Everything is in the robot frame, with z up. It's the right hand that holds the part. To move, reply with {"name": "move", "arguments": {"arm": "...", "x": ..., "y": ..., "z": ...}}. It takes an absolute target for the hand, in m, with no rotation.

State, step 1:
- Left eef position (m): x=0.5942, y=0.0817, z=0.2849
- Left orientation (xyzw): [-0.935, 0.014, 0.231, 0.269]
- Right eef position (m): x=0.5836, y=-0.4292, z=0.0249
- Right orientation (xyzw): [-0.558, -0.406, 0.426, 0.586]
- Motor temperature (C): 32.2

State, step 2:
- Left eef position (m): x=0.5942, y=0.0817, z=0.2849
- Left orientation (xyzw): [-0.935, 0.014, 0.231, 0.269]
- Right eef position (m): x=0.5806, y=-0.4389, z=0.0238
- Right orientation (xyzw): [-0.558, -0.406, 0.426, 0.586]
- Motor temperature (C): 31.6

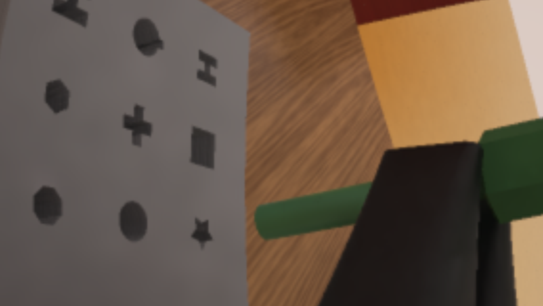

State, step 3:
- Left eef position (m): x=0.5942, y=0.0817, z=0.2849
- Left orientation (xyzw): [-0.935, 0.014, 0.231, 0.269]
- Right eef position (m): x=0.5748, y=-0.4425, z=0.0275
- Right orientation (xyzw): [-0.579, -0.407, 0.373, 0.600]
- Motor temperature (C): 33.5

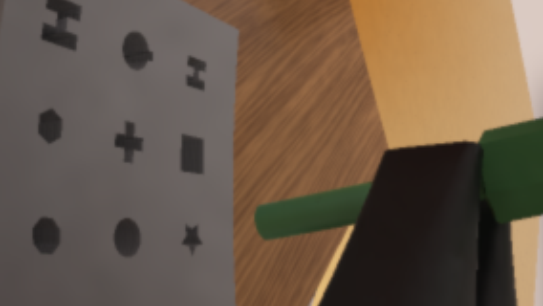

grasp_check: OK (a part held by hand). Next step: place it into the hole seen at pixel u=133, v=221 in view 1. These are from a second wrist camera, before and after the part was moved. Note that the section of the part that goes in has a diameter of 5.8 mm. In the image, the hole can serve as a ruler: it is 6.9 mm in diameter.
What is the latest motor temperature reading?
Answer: 33.5 C

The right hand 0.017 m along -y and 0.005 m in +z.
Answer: {"name": "move", "arguments": {"arm": "right", "x": 0.5748, "y": -0.4595, "z": 0.0325}}
